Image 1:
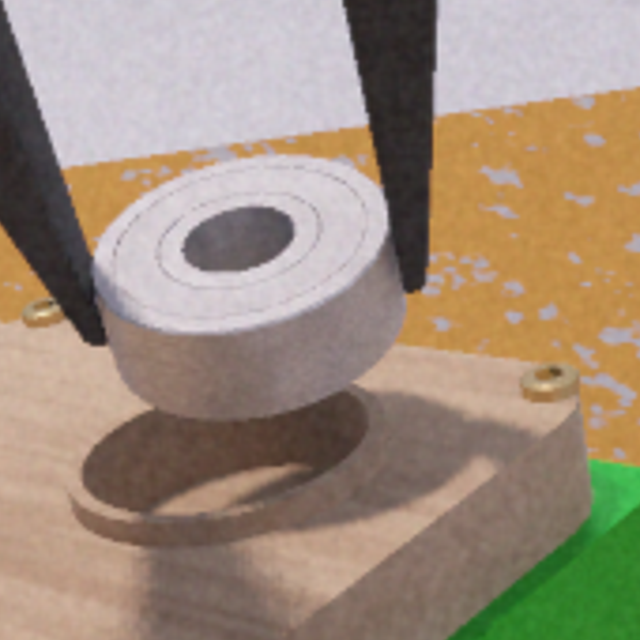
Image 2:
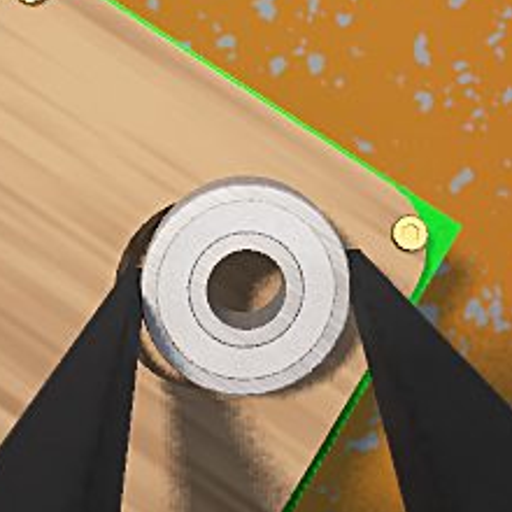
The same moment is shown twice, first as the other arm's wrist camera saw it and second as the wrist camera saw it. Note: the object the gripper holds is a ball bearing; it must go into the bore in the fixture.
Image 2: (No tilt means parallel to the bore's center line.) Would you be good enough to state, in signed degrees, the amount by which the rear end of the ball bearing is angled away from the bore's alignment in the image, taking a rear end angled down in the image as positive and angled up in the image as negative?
+14°

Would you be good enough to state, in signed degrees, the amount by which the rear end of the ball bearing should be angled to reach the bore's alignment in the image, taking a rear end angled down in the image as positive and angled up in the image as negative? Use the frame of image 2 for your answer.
-14°

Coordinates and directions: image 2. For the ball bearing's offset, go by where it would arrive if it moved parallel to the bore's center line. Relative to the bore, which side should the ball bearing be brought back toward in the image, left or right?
Left

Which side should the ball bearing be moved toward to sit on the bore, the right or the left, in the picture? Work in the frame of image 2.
left

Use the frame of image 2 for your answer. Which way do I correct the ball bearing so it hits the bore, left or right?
left

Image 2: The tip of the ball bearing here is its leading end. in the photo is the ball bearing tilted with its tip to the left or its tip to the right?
left

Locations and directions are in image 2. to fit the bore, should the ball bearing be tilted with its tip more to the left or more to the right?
right

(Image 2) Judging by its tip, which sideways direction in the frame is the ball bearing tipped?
Left

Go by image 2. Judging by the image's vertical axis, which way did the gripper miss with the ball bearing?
Up

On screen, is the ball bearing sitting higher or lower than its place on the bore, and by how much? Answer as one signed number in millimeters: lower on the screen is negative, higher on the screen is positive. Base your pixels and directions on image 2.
+2.1 mm
